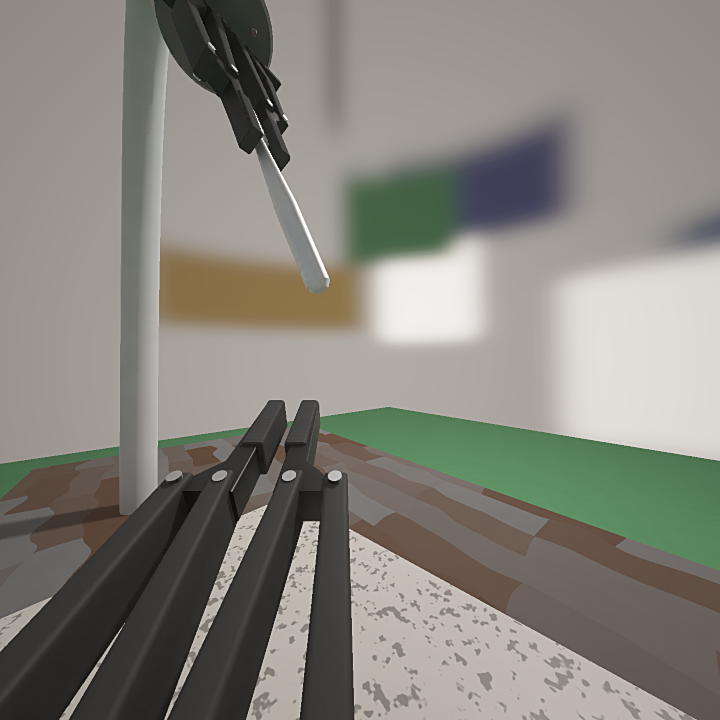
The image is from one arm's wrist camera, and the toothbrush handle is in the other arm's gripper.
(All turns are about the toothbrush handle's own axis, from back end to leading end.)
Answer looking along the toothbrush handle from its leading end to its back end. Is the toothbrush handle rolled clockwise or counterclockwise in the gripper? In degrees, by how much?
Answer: 19° clockwise
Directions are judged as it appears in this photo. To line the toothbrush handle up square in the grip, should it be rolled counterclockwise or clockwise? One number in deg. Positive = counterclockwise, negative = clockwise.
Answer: 19
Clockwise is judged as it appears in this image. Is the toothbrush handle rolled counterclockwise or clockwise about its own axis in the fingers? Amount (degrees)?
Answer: 19° clockwise
